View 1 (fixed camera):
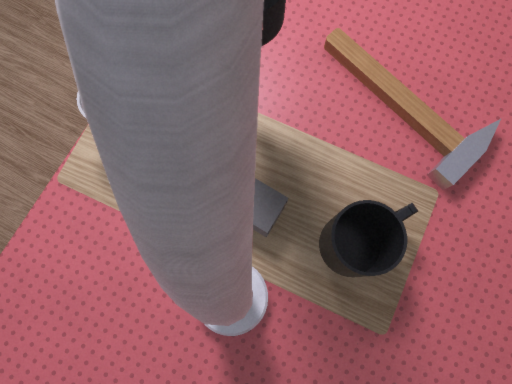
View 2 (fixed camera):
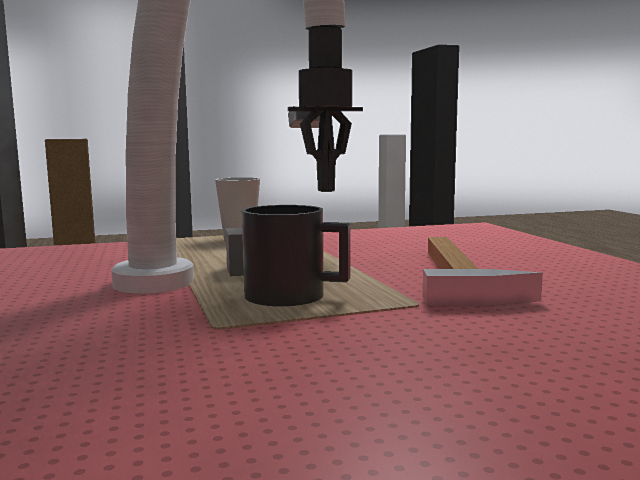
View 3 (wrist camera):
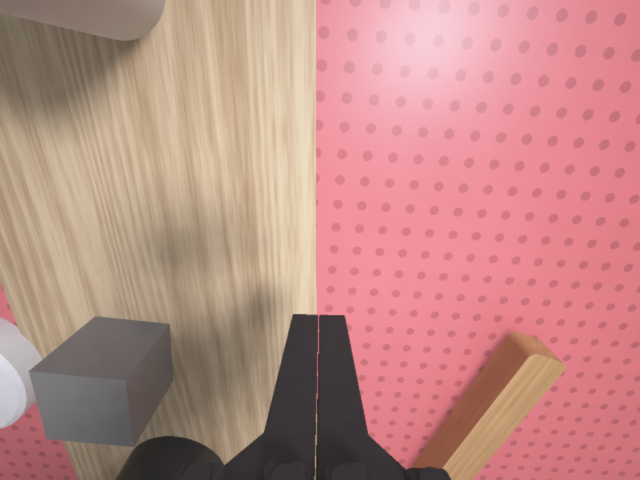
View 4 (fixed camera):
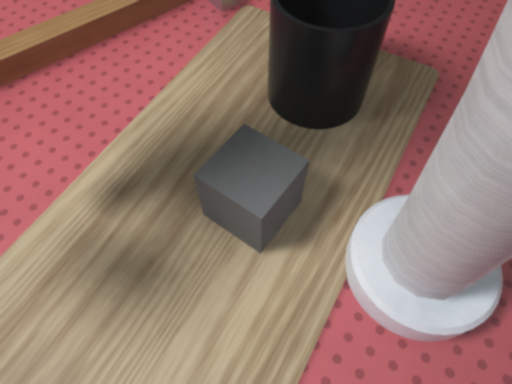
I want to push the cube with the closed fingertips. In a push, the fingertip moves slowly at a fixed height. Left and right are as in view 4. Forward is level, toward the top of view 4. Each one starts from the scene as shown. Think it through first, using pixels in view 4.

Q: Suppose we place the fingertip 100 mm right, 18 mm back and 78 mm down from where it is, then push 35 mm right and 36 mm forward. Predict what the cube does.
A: Center of mass: [252, 189]
Path: [178, 229] to [233, 184]
Looking along the push, its line passes 20 mm left of the center of mass.
Pushing on the left turns it clockwise.
Answer: It slides, and turns clockwise by about 40° (seen from above).

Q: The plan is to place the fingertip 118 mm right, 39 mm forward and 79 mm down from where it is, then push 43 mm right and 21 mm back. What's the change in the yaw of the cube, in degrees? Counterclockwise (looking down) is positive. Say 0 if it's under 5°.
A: Center of mass: [252, 189]
Path: [210, 161] to [268, 185]
Looking along the push, its line passes 18 mm left of the center of mass.
Pushing on the left turns it clockwise.
Answer: -35
